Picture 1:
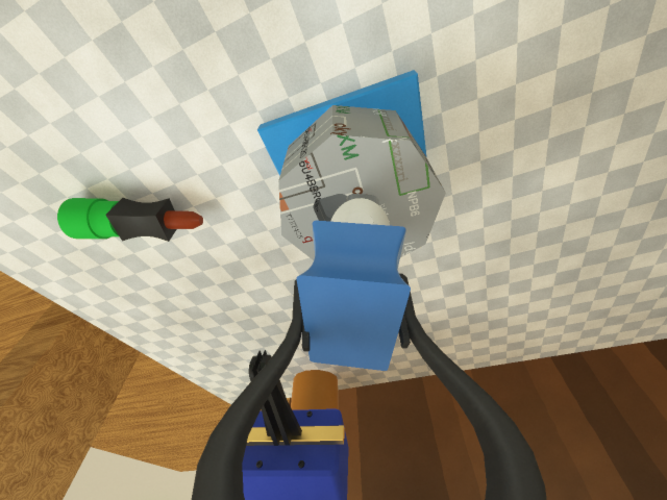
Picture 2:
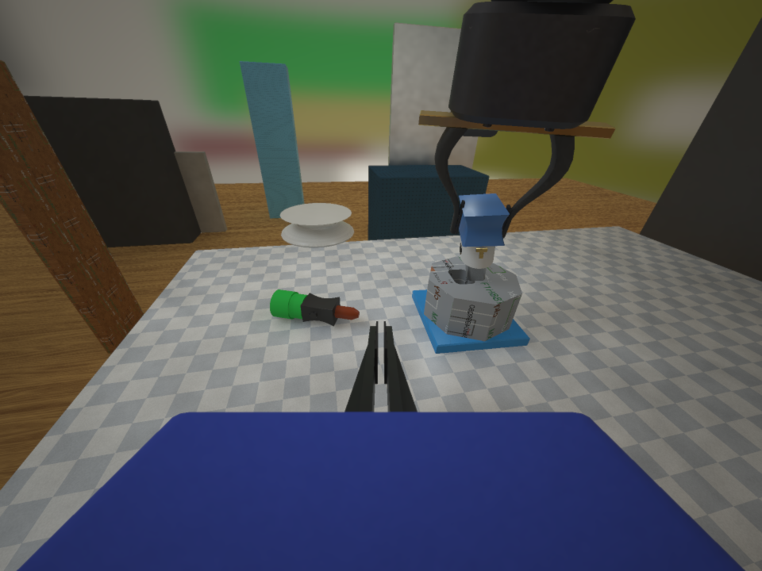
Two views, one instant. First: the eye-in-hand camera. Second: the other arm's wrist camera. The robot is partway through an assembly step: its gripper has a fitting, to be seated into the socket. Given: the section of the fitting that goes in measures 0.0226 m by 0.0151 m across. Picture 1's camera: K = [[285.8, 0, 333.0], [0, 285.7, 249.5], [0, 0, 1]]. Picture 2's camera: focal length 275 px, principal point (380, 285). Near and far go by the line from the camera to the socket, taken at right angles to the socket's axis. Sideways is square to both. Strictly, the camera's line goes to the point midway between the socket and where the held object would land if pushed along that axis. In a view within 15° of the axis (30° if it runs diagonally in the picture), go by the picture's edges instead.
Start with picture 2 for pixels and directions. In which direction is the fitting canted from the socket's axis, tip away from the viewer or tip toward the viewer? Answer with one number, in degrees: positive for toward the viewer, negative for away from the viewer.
-3
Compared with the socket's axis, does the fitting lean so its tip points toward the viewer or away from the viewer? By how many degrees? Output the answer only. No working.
Away, 3 degrees
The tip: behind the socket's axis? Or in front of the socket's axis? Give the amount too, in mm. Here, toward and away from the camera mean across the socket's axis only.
Behind, 6.1 mm
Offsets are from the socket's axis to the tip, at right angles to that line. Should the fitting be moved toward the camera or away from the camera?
toward the camera
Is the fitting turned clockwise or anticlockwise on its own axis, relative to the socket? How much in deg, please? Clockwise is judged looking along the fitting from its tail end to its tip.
Clockwise, 17 degrees
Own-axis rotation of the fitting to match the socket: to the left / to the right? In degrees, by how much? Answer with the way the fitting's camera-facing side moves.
Right, 17 degrees
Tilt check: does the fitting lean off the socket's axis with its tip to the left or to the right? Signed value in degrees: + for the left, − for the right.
-7
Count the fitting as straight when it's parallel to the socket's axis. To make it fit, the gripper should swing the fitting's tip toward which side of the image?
Left
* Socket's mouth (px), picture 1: (336, 217)
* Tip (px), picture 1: (361, 213)
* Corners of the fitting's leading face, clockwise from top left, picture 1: (347, 193), (378, 195), (374, 231), (346, 229)
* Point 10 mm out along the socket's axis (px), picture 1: (336, 230)
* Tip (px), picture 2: (474, 274)
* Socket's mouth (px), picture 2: (461, 276)
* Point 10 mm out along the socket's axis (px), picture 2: (463, 266)
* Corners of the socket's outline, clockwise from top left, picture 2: (446, 270), (465, 269), (476, 283), (456, 284)
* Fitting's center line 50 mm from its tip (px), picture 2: (479, 221)
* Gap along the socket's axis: 1.5 mm
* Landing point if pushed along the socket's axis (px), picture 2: (474, 275)
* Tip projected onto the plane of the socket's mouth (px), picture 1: (361, 211)
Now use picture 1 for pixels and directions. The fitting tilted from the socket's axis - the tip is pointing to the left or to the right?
Right
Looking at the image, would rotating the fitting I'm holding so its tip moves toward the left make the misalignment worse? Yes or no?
No
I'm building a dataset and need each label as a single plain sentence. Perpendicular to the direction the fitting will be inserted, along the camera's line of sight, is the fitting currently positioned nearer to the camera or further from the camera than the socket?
It is positioned nearer to the camera.
